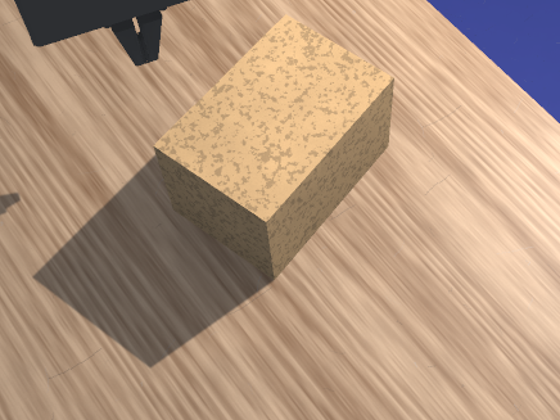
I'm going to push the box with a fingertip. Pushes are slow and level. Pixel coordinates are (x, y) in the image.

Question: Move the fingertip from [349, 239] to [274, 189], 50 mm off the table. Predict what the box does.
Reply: It slides, and turns clockwise by about 20° (seen from above).
